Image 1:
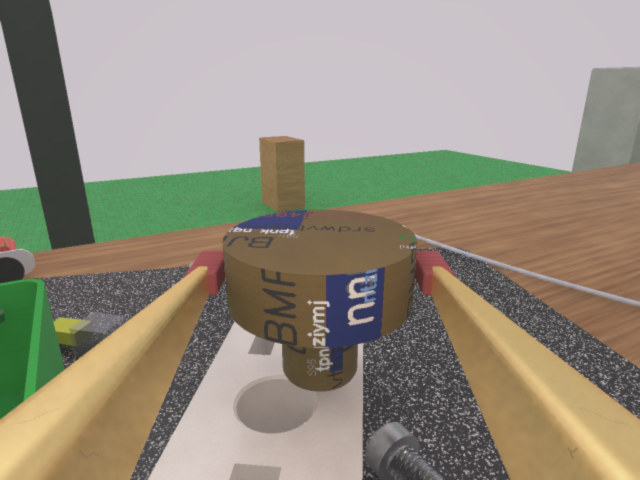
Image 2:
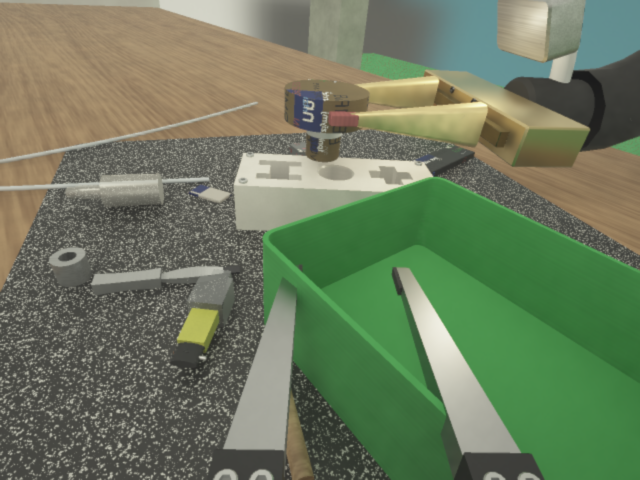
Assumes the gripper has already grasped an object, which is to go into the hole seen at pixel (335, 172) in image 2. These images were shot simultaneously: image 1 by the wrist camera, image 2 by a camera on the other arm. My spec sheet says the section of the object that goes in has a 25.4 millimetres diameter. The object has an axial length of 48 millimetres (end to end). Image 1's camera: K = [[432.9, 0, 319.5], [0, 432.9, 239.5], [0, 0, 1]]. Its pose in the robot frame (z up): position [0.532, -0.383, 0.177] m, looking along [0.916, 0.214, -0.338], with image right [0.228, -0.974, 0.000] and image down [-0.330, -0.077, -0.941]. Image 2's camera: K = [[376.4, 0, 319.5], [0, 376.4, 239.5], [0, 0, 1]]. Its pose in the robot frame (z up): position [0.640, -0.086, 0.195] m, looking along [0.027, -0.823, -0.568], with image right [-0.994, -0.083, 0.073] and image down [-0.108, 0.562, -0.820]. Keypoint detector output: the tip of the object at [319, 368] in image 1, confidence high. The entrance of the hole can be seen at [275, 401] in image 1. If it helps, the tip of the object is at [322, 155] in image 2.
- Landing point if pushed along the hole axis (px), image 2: [321, 164]
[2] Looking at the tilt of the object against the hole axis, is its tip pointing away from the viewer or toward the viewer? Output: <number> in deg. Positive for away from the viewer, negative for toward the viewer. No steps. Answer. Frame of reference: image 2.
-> 0.0
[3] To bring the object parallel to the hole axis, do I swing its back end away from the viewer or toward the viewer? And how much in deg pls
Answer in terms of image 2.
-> 0.0 deg
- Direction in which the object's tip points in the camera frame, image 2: [-0.07, 0.82, 0.57]
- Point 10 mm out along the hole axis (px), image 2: [337, 159]
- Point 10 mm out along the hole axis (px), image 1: [274, 376]
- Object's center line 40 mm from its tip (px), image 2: [326, 101]
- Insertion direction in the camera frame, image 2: [-0.07, 0.82, 0.57]
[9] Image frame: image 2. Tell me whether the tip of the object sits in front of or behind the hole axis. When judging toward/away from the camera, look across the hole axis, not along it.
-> Behind
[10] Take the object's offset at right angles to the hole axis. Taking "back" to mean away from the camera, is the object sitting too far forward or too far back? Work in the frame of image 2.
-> too far back
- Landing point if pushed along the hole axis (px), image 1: [319, 384]
